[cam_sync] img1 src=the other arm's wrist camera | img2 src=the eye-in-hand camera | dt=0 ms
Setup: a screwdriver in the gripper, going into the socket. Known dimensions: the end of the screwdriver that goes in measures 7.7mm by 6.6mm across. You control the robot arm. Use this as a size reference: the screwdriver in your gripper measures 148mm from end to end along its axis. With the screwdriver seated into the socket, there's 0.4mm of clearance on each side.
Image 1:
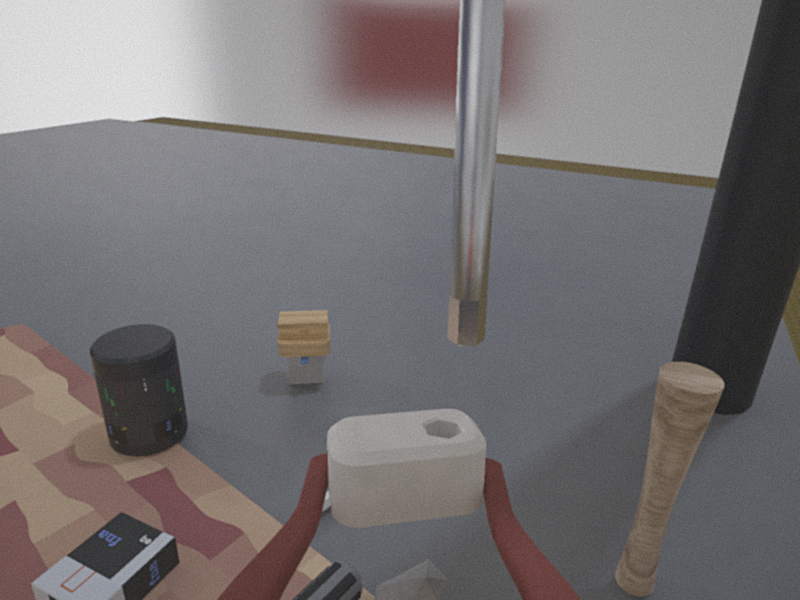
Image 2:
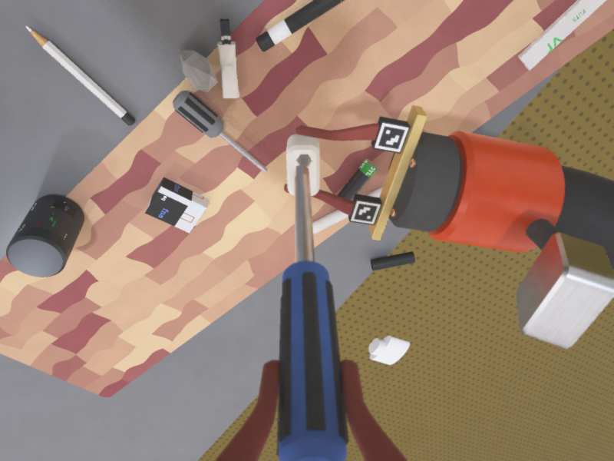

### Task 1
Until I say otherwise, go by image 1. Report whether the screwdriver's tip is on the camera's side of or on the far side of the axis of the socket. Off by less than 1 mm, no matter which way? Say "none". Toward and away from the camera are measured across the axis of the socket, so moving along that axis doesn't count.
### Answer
far side

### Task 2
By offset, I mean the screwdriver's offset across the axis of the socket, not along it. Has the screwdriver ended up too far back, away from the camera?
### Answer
Yes

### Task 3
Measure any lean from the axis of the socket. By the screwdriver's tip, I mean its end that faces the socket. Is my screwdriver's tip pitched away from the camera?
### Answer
Yes.

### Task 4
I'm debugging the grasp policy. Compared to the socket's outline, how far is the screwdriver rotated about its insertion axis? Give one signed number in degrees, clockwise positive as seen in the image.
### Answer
-15.9°

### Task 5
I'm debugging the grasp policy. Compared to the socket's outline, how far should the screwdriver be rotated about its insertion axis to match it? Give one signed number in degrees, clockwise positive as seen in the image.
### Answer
15.9°

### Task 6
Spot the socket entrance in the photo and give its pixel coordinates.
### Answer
(443, 427)

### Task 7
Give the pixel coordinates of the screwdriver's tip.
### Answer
(465, 341)

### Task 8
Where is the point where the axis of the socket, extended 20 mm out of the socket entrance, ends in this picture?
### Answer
(446, 338)

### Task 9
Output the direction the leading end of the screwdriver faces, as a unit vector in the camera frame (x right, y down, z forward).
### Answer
[-0.01, 0.95, 0.32]

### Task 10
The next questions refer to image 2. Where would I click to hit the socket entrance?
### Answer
(304, 160)

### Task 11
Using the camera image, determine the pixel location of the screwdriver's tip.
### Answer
(301, 170)

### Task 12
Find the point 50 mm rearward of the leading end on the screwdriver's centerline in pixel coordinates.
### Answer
(303, 229)

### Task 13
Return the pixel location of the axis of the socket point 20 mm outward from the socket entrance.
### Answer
(304, 179)

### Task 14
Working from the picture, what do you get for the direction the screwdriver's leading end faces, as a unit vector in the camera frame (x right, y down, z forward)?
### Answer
[-0.03, -0.60, 0.80]

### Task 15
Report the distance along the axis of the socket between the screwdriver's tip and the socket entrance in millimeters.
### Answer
18.8 mm

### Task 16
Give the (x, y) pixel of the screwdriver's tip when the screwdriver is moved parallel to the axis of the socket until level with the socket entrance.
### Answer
(301, 153)

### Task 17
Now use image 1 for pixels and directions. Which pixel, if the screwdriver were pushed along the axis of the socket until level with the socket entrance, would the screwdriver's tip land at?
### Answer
(462, 422)

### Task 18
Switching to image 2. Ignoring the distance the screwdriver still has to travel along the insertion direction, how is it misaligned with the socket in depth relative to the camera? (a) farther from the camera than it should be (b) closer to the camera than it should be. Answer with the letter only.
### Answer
b

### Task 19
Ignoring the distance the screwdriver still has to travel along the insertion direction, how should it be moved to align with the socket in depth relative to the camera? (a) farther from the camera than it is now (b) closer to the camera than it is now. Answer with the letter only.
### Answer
a

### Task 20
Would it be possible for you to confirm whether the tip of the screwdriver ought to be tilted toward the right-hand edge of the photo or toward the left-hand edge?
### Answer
It ought to be tilted toward the right-hand edge.
